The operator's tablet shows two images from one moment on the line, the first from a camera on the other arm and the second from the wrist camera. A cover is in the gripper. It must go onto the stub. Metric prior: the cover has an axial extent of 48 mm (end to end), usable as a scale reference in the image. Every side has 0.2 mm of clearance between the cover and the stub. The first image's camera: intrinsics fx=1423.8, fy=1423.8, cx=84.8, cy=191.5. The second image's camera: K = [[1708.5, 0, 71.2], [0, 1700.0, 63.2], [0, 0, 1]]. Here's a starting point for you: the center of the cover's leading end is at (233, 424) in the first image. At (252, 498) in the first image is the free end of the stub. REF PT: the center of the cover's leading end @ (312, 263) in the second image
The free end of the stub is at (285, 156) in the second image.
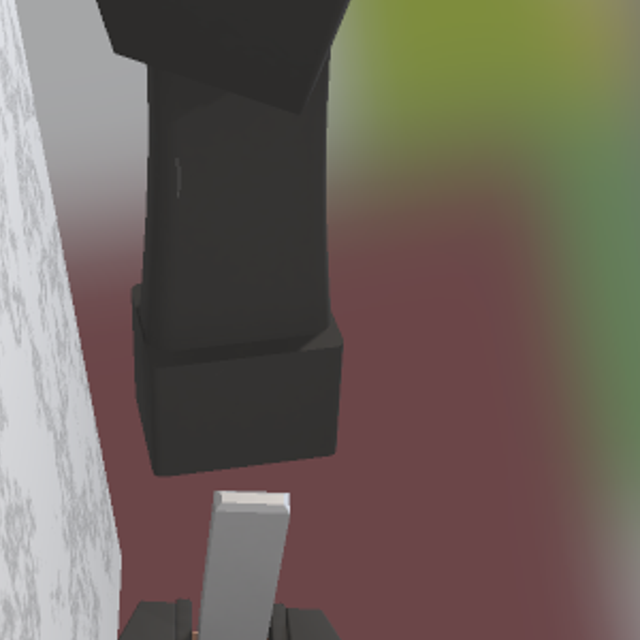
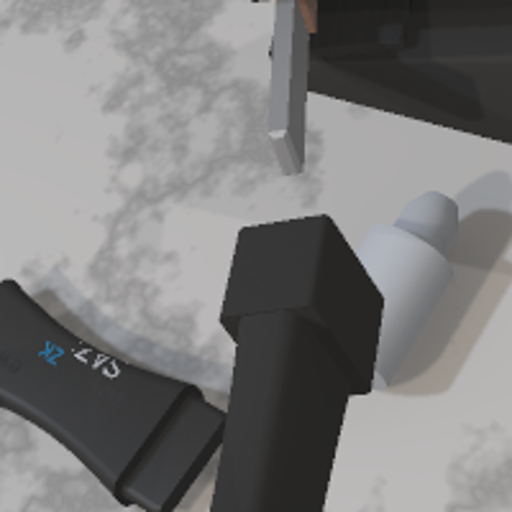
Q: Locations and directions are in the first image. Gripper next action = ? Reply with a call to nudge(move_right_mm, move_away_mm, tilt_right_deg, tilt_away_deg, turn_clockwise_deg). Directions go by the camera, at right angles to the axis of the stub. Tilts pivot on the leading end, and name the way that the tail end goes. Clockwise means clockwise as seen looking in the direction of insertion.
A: nudge(2.3, 2.8, 5, -7, 9)
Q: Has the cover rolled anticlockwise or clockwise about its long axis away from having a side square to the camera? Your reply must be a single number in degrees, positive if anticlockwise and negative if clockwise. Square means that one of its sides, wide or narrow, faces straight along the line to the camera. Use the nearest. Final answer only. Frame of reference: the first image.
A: 12
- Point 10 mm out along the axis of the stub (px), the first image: (264, 421)
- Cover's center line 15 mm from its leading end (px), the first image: (234, 265)
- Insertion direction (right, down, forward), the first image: [-0.01, 0.74, 0.67]
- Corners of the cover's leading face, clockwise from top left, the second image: (236, 226), (329, 210), (387, 299), (297, 311)
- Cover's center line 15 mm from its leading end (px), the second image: (288, 396)
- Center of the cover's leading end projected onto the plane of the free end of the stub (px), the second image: (315, 171)
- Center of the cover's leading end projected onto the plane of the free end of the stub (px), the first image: (220, 521)
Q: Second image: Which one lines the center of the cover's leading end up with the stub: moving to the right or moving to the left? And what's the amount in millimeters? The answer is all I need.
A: 3 mm left
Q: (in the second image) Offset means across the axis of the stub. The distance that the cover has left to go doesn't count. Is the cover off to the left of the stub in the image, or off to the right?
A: It's off to the right.
